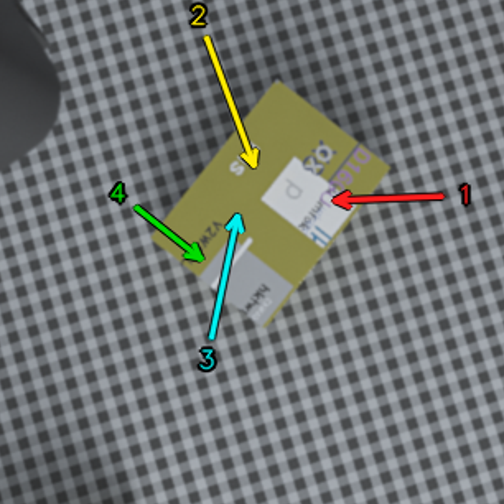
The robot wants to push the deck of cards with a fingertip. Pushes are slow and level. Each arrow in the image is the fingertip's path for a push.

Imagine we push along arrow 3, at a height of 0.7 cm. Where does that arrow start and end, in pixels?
From [211, 337] to [237, 216]

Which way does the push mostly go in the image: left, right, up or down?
up

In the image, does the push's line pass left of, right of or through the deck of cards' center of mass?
Left of it

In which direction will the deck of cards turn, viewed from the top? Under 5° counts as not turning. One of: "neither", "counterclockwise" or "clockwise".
clockwise
